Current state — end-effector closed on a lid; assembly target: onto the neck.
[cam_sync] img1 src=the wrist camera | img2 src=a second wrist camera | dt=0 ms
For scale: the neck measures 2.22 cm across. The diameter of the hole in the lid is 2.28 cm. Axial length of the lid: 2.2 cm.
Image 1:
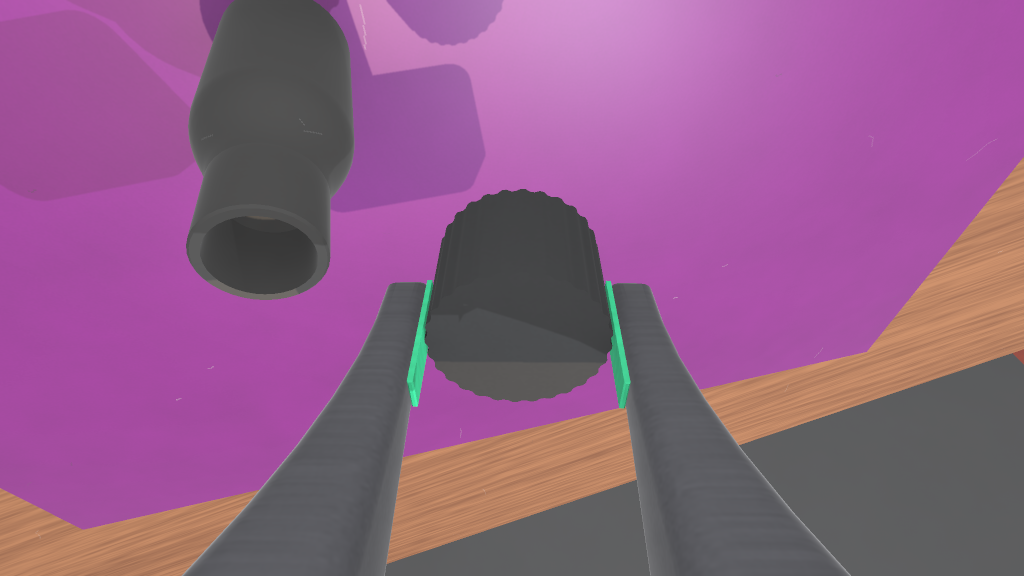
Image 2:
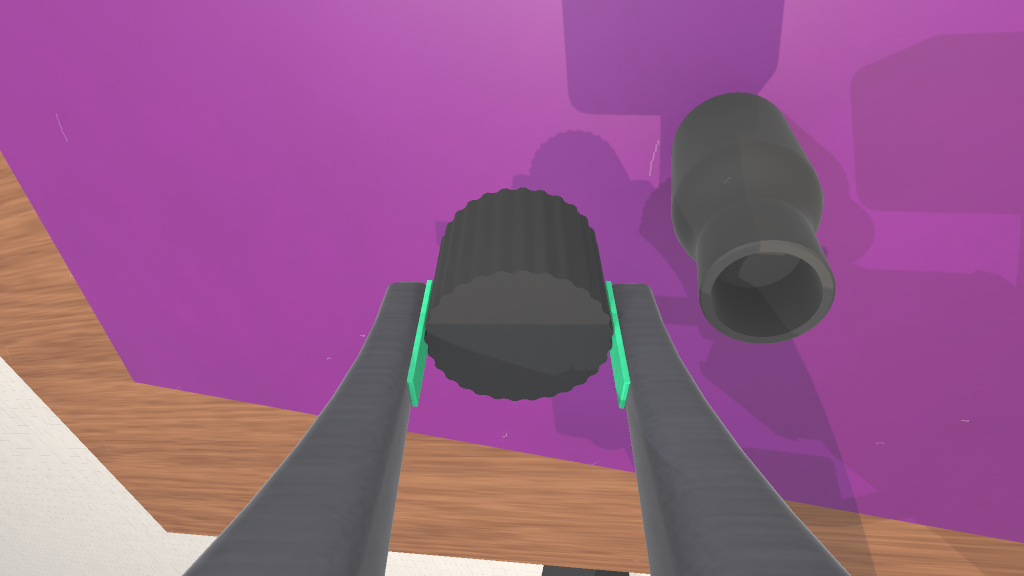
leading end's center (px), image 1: [518, 257]
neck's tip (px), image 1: [261, 257]
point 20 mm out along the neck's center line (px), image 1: [249, 352]
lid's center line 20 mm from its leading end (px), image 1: [518, 336]
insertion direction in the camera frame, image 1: [-0.22, -0.73, 0.65]
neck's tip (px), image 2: [764, 296]
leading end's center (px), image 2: [519, 256]
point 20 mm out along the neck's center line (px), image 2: [783, 371]
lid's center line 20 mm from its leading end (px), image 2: [518, 335]
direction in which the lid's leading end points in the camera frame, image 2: [0.01, -0.66, 0.75]
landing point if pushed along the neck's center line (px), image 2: [525, 243]
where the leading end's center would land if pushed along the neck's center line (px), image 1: [512, 239]

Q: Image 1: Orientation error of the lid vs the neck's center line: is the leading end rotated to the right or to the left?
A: right

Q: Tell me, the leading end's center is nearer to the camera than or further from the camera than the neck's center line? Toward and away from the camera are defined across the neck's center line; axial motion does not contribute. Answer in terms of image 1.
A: further

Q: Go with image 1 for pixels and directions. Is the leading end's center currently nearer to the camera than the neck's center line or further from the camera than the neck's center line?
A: further

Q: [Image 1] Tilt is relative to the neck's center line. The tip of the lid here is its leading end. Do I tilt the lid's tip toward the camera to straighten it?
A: Yes.

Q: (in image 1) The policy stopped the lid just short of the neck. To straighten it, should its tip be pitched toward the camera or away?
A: Its tip should be pitched toward the camera.
